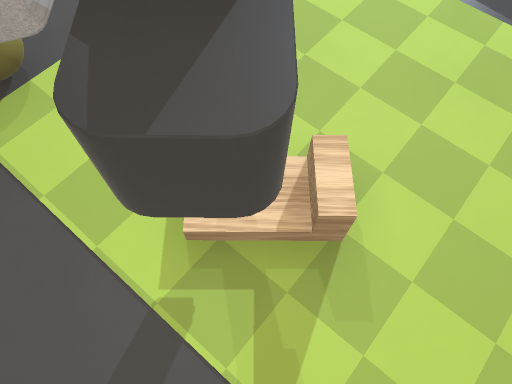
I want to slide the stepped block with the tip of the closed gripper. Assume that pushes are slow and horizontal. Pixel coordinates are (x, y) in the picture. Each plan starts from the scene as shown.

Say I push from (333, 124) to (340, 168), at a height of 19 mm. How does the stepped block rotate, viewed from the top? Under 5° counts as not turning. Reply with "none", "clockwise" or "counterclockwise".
clockwise

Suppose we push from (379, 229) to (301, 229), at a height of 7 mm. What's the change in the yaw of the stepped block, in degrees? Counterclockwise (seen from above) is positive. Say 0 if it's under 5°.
-20

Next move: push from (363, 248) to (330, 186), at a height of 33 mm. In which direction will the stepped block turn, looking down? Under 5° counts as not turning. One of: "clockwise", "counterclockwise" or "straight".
counterclockwise

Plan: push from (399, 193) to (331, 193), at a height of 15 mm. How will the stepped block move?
It slides along with almost no turn.

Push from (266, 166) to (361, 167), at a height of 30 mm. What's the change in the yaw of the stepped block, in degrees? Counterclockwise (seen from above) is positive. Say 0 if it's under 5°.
-7

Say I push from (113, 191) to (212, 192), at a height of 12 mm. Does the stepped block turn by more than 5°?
No.

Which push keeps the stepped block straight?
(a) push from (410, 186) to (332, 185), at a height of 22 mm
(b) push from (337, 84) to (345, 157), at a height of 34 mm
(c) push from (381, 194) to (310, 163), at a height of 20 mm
(a)

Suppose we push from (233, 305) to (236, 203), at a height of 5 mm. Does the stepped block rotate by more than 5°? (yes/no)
yes

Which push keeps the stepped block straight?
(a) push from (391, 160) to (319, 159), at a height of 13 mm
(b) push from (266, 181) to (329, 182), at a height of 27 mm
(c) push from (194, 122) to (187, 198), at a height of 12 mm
(b)
